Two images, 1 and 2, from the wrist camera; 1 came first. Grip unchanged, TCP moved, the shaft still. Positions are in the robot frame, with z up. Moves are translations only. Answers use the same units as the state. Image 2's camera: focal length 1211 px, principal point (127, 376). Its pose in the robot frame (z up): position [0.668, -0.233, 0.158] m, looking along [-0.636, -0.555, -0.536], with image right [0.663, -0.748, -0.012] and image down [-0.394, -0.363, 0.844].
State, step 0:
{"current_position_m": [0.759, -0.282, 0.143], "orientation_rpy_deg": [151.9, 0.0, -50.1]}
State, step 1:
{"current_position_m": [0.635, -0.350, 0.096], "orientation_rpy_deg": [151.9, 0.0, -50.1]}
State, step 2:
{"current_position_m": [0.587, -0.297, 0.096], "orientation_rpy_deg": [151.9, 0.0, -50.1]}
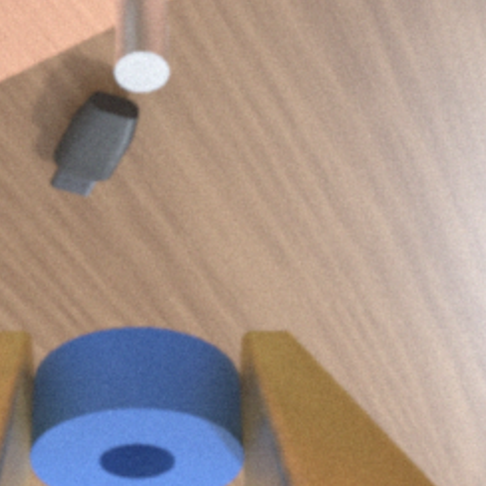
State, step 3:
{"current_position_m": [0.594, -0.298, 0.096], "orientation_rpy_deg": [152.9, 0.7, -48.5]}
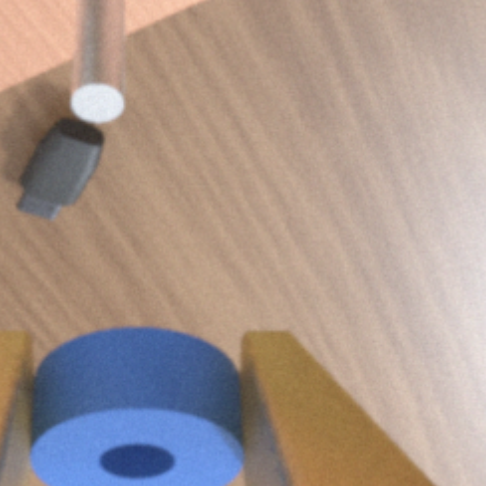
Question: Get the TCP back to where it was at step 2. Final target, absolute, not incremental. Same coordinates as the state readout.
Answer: [0.587, -0.297, 0.096]
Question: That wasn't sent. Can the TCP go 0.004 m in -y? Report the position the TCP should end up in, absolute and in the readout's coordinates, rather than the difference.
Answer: [0.594, -0.302, 0.096]
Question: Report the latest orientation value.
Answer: [152.9, 0.7, -48.5]
